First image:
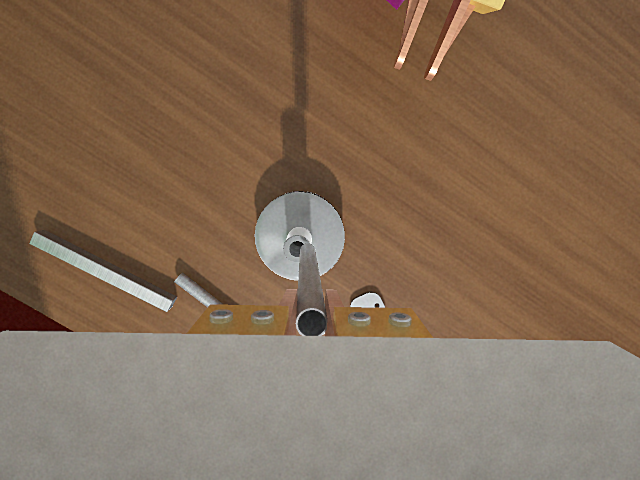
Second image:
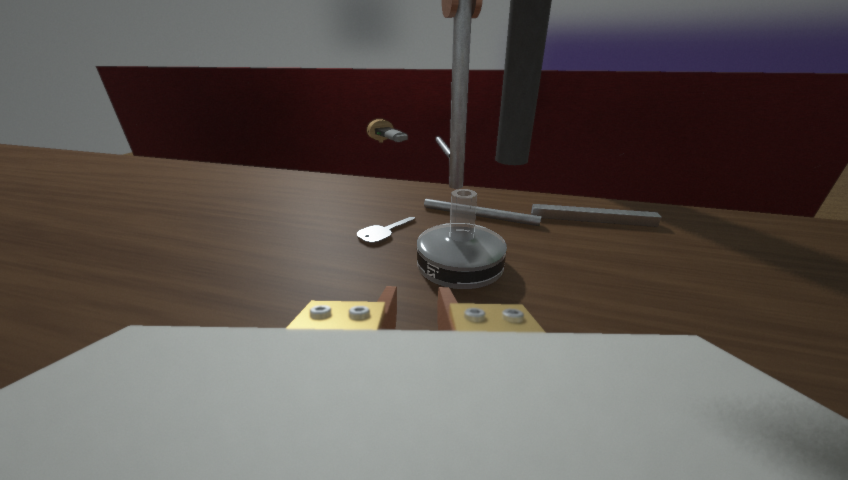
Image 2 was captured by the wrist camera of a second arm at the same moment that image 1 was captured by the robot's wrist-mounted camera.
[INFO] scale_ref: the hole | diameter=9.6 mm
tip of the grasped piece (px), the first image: (307, 250)
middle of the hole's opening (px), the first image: (297, 249)
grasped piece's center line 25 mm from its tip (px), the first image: (308, 260)
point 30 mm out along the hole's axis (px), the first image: (294, 262)
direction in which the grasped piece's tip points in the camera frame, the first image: [-0.04, -0.15, 0.99]
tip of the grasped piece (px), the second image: (456, 186)
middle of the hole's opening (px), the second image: (464, 193)
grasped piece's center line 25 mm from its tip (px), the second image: (457, 146)
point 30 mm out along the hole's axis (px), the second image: (467, 145)
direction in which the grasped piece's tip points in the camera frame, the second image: [0.01, 0.85, 0.53]
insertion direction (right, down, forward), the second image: [0.00, 0.87, 0.49]
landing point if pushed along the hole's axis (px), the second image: (455, 194)
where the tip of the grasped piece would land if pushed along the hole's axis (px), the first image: (307, 248)
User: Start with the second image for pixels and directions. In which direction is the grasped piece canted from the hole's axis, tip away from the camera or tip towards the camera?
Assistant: away
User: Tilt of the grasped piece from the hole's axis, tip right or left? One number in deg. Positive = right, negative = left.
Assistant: 1
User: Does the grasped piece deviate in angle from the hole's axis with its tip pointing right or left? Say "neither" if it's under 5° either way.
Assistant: neither
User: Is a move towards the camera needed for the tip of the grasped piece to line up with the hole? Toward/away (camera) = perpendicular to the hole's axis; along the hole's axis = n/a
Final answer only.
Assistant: no
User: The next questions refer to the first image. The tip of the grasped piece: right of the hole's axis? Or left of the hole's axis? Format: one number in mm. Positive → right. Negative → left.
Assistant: 6
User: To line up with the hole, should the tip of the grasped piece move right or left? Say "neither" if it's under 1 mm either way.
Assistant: left
